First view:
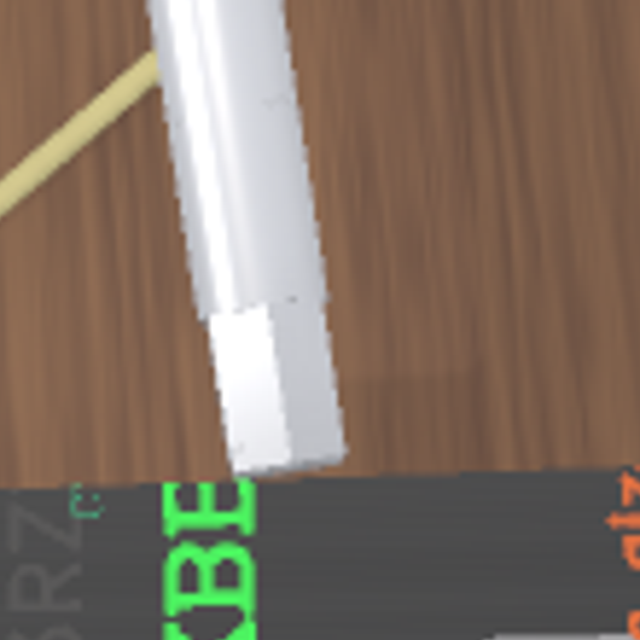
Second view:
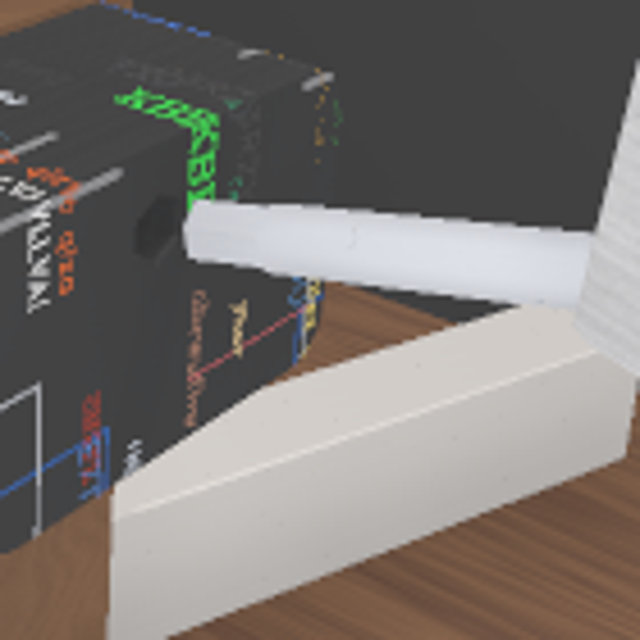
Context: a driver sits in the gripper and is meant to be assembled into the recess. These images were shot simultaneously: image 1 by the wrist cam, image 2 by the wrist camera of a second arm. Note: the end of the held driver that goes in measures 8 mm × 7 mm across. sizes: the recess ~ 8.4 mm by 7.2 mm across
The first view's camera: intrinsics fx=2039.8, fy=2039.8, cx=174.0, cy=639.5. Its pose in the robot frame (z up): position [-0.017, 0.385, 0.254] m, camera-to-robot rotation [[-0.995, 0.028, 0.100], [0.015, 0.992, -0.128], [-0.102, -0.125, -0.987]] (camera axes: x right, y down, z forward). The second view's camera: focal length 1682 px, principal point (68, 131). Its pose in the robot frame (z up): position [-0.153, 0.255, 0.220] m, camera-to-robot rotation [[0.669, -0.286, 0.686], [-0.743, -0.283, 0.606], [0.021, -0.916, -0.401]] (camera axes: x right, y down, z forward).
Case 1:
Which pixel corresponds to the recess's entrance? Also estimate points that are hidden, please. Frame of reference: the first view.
(351, 514)

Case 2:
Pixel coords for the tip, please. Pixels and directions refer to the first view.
(288, 472)

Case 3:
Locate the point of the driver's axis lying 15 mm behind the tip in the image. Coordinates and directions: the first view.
(250, 229)

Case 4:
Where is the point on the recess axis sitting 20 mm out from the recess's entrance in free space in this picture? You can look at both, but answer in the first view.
(342, 199)

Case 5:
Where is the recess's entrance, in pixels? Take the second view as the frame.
(158, 230)

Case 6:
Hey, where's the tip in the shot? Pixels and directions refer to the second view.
(197, 229)

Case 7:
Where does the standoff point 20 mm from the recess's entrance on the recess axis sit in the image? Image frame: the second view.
(301, 288)

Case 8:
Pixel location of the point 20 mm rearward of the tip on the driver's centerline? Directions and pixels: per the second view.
(353, 246)

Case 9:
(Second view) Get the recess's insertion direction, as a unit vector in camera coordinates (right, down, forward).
[-0.74, -0.28, 0.61]

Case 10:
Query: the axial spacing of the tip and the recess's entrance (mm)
2.8

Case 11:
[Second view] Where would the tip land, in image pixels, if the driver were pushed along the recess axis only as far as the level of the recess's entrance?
(178, 222)

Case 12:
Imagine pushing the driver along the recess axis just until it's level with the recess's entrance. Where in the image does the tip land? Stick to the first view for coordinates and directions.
(289, 518)

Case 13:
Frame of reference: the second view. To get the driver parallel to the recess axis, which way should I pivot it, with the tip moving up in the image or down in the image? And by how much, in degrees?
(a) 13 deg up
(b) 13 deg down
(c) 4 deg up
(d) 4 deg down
a

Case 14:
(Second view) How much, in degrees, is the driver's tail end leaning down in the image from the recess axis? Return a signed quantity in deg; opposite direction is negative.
-13

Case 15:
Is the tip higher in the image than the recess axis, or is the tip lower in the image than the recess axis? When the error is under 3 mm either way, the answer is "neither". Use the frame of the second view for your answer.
neither

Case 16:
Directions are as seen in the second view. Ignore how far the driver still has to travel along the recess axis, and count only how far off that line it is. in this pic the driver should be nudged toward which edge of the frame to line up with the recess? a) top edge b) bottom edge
b

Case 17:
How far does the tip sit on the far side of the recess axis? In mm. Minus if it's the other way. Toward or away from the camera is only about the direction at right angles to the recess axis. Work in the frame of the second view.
3.3

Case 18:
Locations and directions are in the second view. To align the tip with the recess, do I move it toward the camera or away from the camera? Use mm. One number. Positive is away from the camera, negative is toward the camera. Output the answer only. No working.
-3.3

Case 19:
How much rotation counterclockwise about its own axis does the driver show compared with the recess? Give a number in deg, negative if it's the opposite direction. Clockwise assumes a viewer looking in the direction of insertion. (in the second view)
5

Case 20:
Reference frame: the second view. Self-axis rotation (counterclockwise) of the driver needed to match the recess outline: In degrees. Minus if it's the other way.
-5
